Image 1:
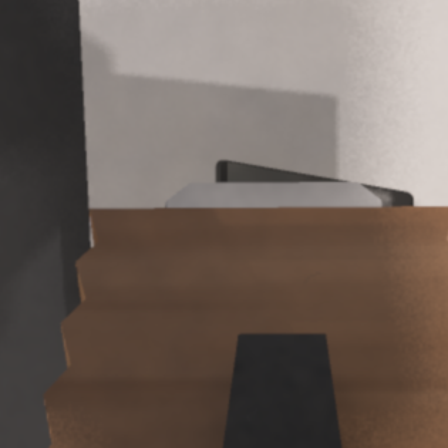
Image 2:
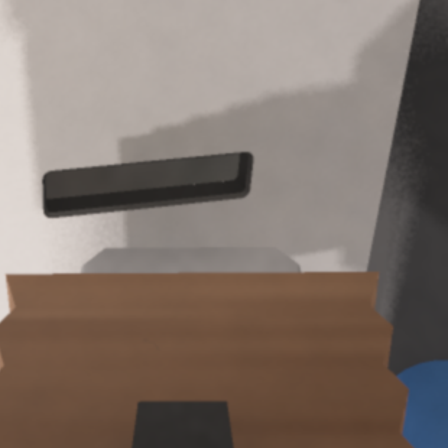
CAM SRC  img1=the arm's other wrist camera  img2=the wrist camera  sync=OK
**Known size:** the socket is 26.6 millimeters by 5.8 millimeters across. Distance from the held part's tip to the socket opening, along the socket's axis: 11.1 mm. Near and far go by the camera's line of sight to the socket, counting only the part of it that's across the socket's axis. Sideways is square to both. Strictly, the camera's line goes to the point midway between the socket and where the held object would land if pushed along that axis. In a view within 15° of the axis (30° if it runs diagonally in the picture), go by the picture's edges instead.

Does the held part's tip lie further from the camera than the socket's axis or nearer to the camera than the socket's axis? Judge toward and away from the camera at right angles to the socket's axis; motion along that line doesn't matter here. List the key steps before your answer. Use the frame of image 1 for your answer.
Image 1: tip at (273, 198), socket at (311, 198)
Image 2: tip at (190, 263), socket at (149, 184)
Let g be the gap along the axis, d the offset away from image 1's camera, and s the offset to the right in image 1
s ≈ -4.3 mm
In image 1 it looks 2.4 mm out along the axis: 0.5 g + 0.86 d + 0.02 s = 2.4
In image 2 it looks 10.8 mm out along the axis: 0.56 g - 0.55 d - 0.62 s = 10.8
Solving: g = 11.1 mm, d = -3.5 mm
Answer: Nearer
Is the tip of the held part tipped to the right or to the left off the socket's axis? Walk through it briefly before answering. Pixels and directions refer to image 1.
Tip at (273, 198)
20 mm back along its center line: (273, 290)
If it were straight, that would be at (224, 276)
The difference has a component of 48.7 px to the right
At about 8.89 px/mm, that's 48.7 / 8.89 = 5.5 mm
Its back end leans asin(5.5 / 20) = 16° that way, so its tip points to the left
Answer: Left
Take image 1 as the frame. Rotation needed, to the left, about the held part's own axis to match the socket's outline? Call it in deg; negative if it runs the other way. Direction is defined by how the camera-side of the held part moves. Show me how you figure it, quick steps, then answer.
Across its tip, its midline runs from (188, 198) to (359, 197)
Matched to the socket, that would run from (187, 195) to (359, 201)
So it's rolled about 3° to the left
Answer: -3
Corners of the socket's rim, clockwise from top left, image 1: (219, 162), (410, 195), (405, 234), (218, 200)
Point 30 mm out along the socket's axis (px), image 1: (247, 313)
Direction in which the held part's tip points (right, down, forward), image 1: [0.01, -0.63, 0.78]
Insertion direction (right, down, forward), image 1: [0.28, -0.55, 0.79]
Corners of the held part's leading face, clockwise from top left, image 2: (102, 248), (278, 247), (276, 278), (103, 279)
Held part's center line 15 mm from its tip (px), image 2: (191, 332)
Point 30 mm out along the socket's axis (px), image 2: (218, 325)
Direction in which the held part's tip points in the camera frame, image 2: [0.01, -0.63, 0.78]
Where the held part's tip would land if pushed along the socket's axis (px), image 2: (166, 216)
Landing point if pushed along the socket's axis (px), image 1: (296, 161)
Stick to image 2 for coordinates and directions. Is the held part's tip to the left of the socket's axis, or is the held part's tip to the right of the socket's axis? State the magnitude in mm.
0.2 mm right
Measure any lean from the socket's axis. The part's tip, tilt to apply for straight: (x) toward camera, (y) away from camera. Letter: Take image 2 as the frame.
x
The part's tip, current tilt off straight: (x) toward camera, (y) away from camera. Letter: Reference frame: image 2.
y
